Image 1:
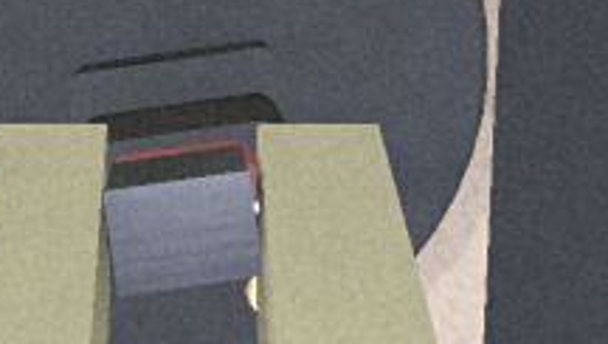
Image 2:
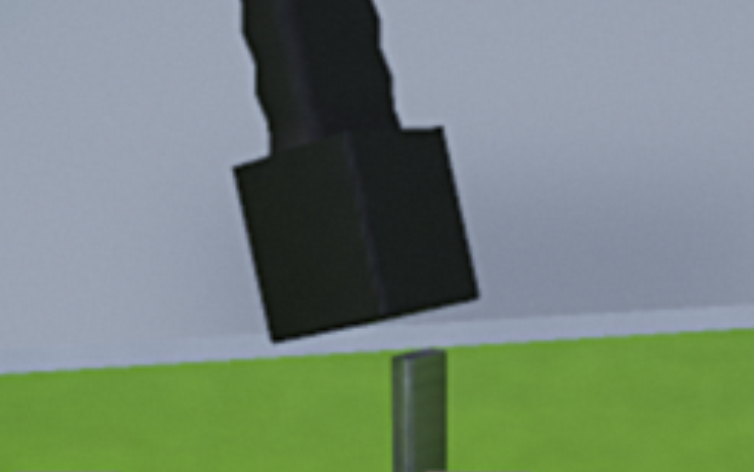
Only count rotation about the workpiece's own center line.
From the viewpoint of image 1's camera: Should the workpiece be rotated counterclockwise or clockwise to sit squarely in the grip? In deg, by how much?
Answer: clockwise, 8°

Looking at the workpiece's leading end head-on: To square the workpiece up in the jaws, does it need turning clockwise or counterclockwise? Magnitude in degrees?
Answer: counterclockwise, 8°
